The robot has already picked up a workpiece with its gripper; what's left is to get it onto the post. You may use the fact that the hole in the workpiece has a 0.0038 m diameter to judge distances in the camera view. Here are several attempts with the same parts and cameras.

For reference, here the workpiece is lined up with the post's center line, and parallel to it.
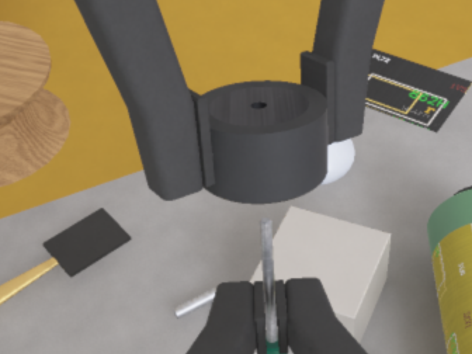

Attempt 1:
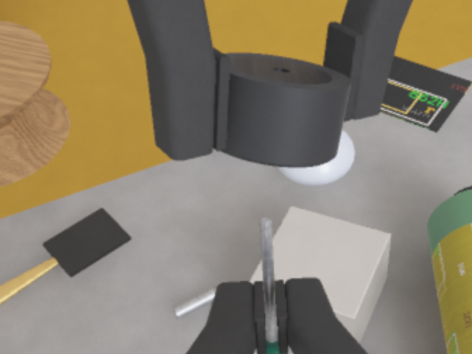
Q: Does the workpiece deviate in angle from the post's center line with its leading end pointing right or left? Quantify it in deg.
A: Left, 11°

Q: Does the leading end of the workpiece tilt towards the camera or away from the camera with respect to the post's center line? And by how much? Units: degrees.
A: Towards, 8°

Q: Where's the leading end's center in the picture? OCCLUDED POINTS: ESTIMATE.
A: (270, 144)
